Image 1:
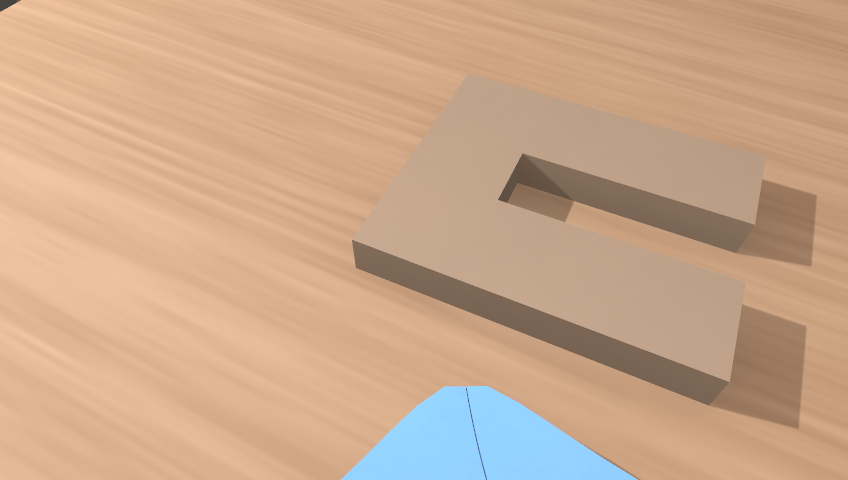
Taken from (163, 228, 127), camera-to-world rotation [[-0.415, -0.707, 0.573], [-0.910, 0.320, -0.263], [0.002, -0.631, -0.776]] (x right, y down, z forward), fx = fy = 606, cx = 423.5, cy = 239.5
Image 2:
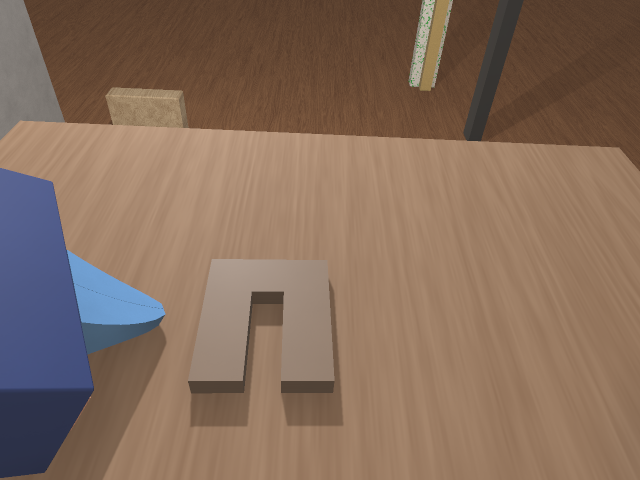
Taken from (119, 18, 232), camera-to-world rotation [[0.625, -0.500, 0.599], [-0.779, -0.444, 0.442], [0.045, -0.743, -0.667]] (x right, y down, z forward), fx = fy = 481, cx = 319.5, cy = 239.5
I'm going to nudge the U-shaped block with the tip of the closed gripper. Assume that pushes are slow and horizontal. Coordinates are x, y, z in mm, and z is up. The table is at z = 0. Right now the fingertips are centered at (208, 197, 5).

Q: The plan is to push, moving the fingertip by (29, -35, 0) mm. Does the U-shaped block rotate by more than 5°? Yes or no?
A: No
